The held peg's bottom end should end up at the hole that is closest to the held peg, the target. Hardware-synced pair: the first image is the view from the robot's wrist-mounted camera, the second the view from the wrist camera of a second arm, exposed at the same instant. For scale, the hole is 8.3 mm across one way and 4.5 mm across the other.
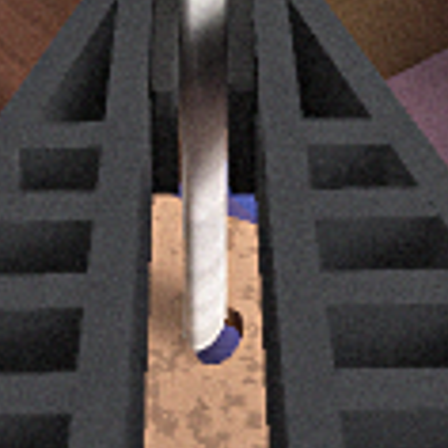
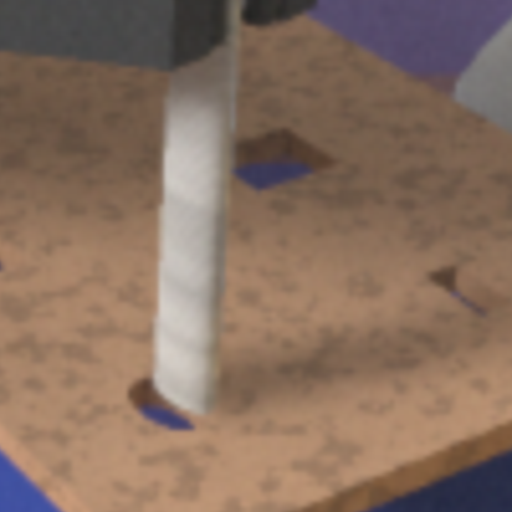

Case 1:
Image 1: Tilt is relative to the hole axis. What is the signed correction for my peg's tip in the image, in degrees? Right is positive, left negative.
-6°
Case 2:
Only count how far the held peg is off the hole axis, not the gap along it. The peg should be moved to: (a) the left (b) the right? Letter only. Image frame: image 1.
b
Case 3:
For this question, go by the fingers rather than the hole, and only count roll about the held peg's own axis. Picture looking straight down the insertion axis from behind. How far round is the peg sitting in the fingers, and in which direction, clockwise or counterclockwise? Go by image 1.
22° clockwise
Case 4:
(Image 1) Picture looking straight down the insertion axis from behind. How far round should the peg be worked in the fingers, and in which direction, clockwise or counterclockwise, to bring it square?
22° counterclockwise
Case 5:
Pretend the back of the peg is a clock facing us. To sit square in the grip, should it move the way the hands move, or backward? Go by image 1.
It should move backward, 22°.
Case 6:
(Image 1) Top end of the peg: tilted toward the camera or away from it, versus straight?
Away
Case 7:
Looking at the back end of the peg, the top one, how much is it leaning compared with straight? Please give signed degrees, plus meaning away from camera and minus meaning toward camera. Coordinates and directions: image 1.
+2°
